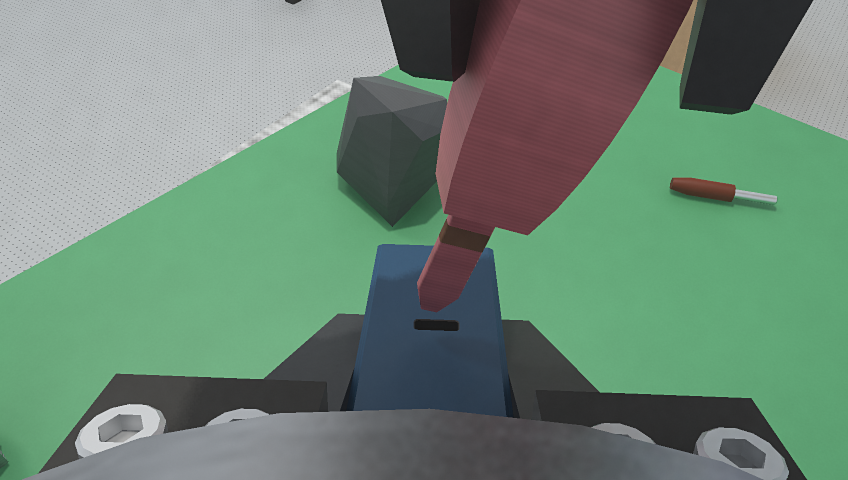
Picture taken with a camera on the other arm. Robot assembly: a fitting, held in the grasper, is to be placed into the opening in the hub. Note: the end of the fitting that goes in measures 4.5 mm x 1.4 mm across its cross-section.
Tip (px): (428, 308)
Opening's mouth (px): (436, 324)
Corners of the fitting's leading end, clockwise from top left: (420, 305), (436, 308), (437, 312), (420, 309)
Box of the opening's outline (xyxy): [414, 319, 458, 330]
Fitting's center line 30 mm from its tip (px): (559, 40)
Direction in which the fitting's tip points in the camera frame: [-0.35, 0.77, 0.53]
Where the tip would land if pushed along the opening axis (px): (428, 332)
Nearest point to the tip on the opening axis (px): (437, 301)
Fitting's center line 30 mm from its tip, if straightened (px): (437, 10)
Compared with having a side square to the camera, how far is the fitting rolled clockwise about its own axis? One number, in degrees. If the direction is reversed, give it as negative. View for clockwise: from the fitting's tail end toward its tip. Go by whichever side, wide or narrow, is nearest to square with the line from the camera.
-22
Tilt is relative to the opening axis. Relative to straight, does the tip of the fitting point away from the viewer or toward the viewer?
away
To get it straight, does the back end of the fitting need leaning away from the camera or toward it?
Away from the camera
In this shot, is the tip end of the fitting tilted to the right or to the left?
It's tilted to the left.
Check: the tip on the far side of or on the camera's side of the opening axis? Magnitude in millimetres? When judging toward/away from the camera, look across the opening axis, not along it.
Camera's side, 1.3 mm
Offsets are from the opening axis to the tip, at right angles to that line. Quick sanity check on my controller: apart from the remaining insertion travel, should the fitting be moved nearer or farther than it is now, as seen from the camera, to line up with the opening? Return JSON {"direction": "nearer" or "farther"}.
{"direction": "farther"}
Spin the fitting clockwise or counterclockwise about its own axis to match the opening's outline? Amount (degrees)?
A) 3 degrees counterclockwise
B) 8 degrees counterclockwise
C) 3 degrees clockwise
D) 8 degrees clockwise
D
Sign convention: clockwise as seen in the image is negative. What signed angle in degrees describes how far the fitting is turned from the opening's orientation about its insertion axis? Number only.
8
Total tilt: 20 degrees
